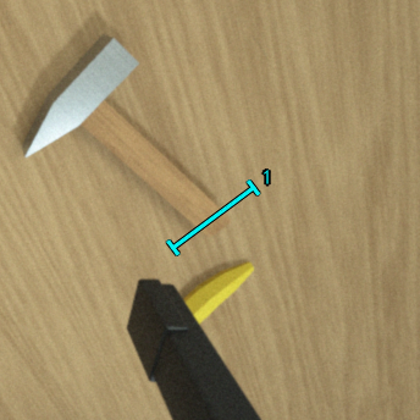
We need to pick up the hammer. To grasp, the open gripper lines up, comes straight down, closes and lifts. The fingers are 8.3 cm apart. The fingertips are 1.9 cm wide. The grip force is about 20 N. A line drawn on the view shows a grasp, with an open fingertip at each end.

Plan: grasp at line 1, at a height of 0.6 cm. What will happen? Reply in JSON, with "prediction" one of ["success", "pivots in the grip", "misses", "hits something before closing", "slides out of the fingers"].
{"prediction": "pivots in the grip"}
